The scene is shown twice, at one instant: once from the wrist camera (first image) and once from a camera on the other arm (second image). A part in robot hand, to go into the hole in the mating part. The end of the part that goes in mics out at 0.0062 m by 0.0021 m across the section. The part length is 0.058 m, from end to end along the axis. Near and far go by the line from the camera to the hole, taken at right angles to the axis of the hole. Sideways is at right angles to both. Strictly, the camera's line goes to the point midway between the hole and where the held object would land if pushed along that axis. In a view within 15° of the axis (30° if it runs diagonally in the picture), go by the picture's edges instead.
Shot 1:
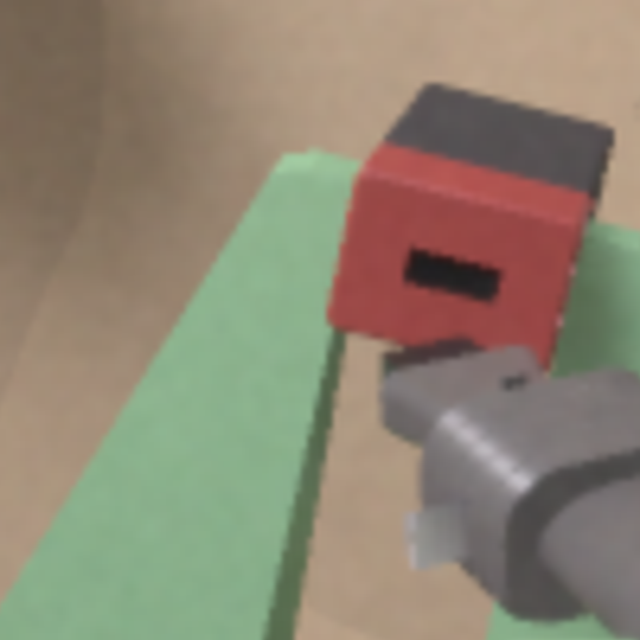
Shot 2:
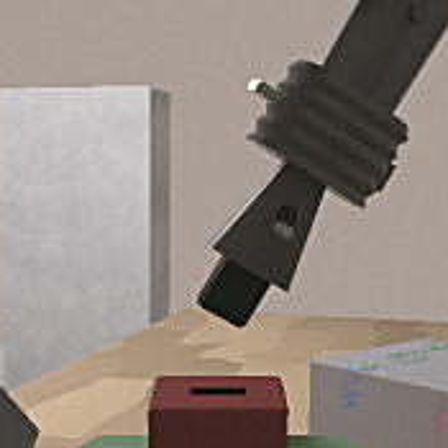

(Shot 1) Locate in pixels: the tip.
[421, 356]
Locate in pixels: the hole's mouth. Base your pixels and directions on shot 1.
[452, 276]
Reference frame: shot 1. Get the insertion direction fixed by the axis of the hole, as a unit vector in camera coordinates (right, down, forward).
[0.01, -0.28, 0.96]
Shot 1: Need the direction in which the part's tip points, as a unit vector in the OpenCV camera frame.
[-0.51, -0.29, 0.81]
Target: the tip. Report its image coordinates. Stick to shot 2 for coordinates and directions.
[218, 315]
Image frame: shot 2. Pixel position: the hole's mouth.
[218, 391]
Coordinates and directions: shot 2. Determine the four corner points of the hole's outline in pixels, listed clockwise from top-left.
[190, 387], [245, 387], [246, 395], [189, 395]
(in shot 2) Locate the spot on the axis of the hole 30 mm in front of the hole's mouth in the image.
[218, 139]
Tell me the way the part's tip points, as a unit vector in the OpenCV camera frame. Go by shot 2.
[-0.52, 0.85, 0.07]
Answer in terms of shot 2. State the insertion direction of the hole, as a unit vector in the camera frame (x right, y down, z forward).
[0.00, 0.98, 0.19]
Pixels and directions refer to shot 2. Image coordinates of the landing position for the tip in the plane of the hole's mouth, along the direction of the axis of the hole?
[218, 398]
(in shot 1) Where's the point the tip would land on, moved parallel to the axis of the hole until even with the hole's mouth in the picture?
[445, 310]
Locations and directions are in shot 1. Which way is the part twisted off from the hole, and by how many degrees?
Counterclockwise, 15°
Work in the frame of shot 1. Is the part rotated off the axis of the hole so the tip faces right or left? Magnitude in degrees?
left, 29°
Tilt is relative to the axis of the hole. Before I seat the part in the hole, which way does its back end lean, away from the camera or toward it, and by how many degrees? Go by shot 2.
Away from the camera, by 6 degrees.
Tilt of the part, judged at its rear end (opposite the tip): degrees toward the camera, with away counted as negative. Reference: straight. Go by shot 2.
-6°
